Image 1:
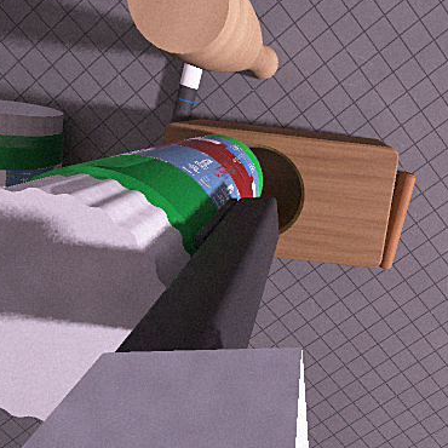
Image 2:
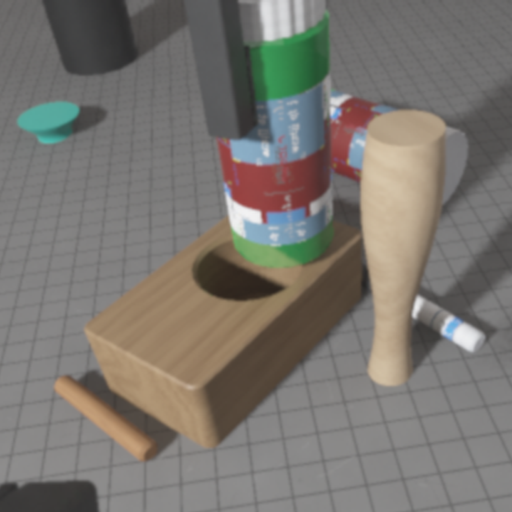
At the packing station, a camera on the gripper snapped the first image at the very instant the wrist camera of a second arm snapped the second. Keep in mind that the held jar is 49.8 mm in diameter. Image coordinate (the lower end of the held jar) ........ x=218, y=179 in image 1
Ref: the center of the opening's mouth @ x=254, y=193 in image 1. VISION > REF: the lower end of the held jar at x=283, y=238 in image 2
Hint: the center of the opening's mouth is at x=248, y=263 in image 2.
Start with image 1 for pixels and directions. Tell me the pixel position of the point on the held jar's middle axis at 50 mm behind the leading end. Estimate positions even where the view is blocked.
x=181, y=206
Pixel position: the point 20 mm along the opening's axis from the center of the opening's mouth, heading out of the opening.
x=247, y=204
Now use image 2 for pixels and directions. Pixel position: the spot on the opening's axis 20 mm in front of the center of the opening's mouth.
x=243, y=229
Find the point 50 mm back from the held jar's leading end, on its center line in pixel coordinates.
x=274, y=144
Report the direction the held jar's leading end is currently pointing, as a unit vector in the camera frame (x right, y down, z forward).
[0.07, 0.62, 0.78]
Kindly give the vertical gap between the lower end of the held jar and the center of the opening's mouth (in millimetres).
6 mm
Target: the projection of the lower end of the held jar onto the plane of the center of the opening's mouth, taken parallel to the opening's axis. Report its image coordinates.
x=284, y=247
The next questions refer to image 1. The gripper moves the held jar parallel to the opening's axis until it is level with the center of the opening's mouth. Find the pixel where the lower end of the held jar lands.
x=221, y=176
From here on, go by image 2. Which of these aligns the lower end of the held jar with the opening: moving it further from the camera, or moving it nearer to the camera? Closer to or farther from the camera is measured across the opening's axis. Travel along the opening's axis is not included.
Nearer
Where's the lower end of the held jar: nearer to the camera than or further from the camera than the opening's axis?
Further
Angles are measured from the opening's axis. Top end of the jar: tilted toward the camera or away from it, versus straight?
Toward
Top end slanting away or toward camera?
toward
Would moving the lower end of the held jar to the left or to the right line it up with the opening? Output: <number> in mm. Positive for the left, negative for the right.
19
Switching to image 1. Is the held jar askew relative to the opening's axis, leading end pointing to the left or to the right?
Left
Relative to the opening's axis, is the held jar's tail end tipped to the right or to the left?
Right
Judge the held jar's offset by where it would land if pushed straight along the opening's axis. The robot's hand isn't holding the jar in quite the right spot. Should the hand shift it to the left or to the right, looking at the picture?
It should shift it to the right.
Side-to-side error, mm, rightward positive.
-19 mm
